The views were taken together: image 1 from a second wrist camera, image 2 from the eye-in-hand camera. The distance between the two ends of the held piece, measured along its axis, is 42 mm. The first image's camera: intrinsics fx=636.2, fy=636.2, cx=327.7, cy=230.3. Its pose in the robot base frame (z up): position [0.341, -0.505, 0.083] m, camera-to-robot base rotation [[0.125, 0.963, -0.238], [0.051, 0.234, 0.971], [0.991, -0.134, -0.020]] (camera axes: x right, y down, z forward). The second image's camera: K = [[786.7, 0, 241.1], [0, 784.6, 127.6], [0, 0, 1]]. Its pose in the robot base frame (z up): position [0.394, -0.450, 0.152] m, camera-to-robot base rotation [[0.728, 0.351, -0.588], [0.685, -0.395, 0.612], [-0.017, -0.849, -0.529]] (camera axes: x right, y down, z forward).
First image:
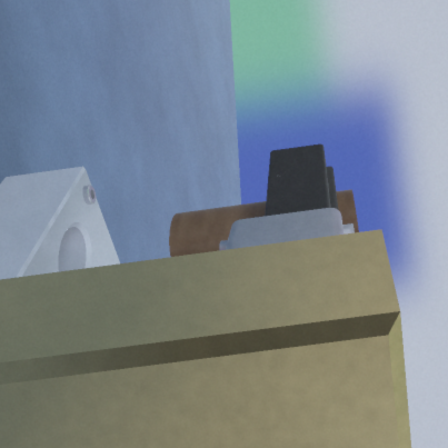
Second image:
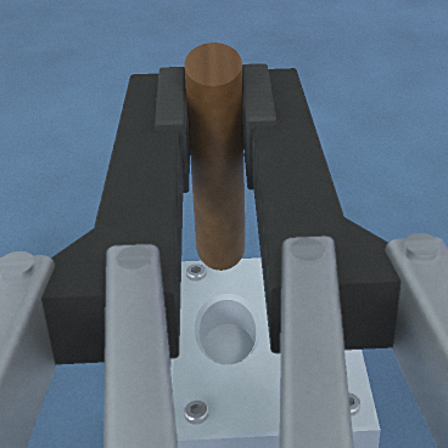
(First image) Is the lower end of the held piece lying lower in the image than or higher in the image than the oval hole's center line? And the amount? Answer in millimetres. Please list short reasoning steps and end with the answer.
Tip at [177, 239], oval hole at [76, 258]
Gap along the axis ≈ 24.1 mm
Pushed straight in, it lands at [76, 253]
Its miss has a component of 4.5 px toward the top of the picture
Scale that way ≈ 4.27 px/mm
Offset = 4.5 / 4.27 = 1.1 mm
Answer: Higher, 1.1 mm

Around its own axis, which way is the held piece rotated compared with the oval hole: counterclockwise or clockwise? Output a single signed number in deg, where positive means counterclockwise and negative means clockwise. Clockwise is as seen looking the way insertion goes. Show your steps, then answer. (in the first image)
Across its tip, its midline runs from [171, 221] to [182, 257]
Matched to the oval hole, that would run from [171, 221] to [182, 257]
So it's rolled about 0°
Answer: 0

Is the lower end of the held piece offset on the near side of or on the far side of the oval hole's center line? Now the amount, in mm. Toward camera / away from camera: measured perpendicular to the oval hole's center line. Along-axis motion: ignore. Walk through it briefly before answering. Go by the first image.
The first image: tip at [177, 239], oval hole at [76, 258]
The second image: tip at [220, 242], oval hole at [227, 327]
Let g be the gap along the axis, d the offset away from the first image's camera, and s the offset downward in the first image
s ≈ -1.1 mm
In the first image it looks 22.3 mm out along the axis: 0.92 g + 0.39 d = 22.3
In the second image it looks -0.8 mm across the axis (right is positive): 0.52 d + 0.86 s = -0.8
Solving: g = 24.1 mm, d = 0.3 mm
Answer: Far side, 0.3 mm

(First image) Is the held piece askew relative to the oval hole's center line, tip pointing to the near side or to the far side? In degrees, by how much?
0°

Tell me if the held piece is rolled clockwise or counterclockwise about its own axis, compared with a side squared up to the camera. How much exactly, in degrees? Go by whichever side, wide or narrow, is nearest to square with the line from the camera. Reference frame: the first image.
Counterclockwise, 31°
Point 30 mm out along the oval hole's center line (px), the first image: [202, 240]
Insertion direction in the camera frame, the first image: [-0.99, 0.13, 0.02]
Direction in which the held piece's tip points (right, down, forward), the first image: [-0.99, 0.13, 0.02]
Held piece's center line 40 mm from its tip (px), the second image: [213, 73]
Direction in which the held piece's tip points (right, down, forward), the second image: [0.02, 0.85, 0.53]
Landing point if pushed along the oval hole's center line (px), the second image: [224, 324]
